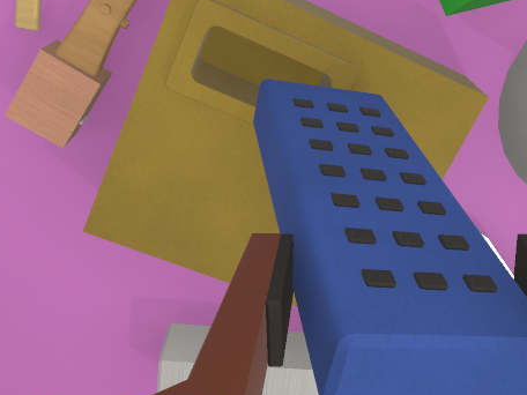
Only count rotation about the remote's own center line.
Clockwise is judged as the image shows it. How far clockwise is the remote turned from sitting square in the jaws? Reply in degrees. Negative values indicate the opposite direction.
+13
